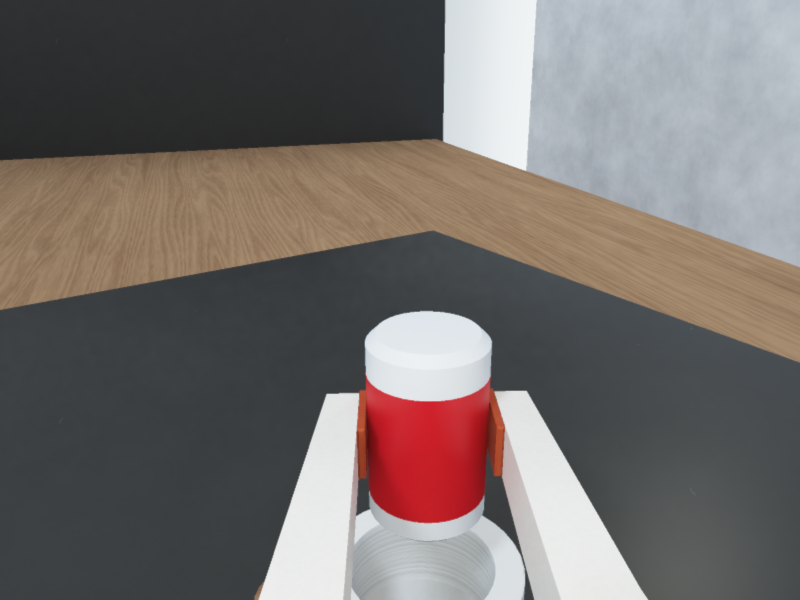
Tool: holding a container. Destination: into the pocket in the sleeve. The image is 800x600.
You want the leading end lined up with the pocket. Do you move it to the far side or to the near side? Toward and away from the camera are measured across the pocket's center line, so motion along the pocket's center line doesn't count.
Near side
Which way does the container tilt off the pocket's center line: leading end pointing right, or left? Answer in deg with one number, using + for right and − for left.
0
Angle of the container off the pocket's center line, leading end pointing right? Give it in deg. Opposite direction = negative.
0
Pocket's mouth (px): [421, 564]
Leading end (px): [426, 508]
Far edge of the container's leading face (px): [426, 479]
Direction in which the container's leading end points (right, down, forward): [0.01, 0.93, 0.36]
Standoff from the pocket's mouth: 14 mm
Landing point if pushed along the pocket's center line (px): [426, 559]
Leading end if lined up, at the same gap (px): [421, 513]
